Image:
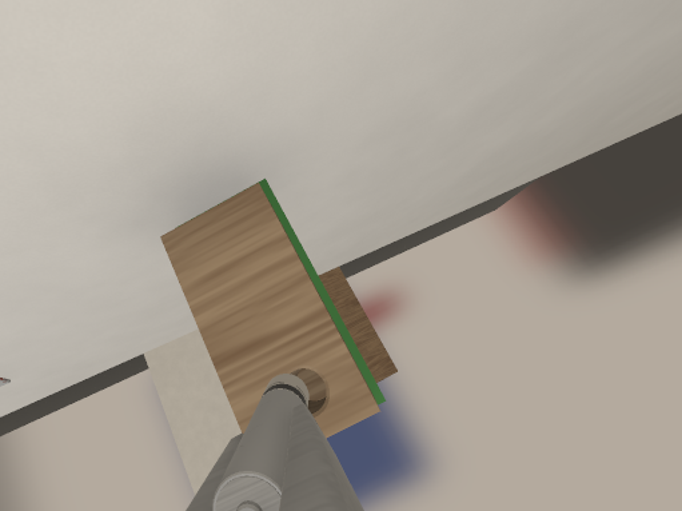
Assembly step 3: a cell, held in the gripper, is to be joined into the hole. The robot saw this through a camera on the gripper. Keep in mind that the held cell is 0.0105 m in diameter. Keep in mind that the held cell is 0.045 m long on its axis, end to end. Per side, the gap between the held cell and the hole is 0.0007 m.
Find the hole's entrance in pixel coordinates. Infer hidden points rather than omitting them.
(303, 391)
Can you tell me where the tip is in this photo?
(287, 395)
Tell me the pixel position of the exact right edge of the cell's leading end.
(308, 395)
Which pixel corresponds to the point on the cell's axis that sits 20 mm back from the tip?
(275, 431)
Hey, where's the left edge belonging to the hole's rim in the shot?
(282, 391)
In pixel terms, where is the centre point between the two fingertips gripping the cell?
(271, 426)
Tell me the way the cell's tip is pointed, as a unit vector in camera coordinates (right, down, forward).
[0.16, 0.02, 0.99]
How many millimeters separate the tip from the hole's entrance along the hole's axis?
Can't tell exactly when looking along the axis: about 7 to 19 mm. A look from the side would help.
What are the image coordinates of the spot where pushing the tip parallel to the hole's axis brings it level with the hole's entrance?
(294, 389)
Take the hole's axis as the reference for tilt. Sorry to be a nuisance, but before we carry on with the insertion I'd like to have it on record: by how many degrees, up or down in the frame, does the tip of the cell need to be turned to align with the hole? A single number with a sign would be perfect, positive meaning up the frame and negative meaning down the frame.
-13°
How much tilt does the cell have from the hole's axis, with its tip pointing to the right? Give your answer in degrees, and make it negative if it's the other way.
-2
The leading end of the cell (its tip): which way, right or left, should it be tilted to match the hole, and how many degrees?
Right, 2°
